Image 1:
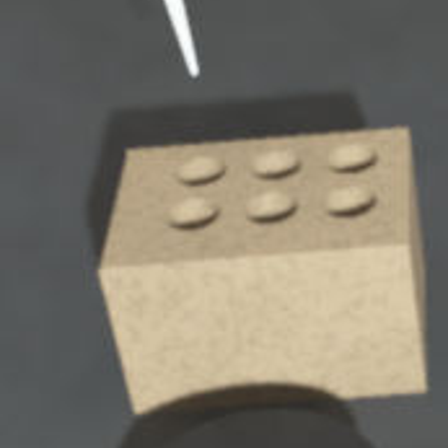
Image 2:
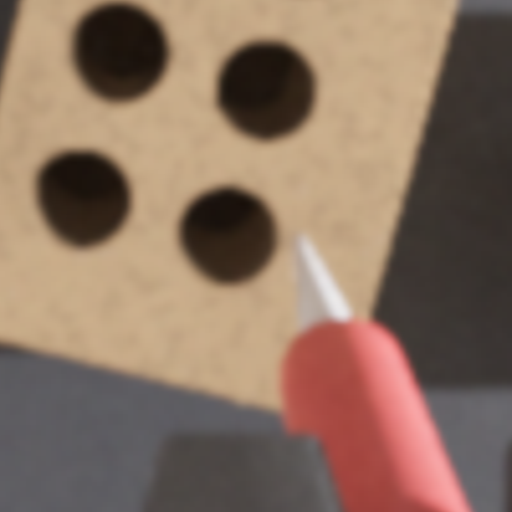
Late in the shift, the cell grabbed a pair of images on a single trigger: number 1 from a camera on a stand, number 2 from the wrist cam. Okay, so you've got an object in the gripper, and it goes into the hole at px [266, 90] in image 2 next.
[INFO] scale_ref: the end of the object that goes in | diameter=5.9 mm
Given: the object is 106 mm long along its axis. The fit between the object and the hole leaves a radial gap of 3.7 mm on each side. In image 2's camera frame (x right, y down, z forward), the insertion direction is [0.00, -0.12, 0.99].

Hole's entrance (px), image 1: (271, 208)
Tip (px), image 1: (194, 72)
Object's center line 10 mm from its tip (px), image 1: (183, 34)
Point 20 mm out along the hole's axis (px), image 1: (259, 139)
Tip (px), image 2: (298, 241)
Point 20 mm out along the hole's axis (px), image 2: (277, 105)
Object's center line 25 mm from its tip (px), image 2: (320, 311)
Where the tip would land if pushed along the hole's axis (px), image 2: (271, 184)
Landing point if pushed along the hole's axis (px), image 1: (223, 220)
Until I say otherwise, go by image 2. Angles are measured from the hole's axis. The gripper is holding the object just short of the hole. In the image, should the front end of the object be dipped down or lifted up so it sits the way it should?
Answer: down
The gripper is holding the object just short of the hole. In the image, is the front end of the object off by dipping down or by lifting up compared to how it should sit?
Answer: up
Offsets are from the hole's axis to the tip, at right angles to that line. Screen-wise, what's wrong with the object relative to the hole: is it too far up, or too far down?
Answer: It's too far down on the screen.
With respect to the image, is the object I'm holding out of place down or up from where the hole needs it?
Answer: down
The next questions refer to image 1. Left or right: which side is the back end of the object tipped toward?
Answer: Left
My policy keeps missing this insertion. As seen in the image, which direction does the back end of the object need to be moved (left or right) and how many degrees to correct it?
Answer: Right, 4 degrees
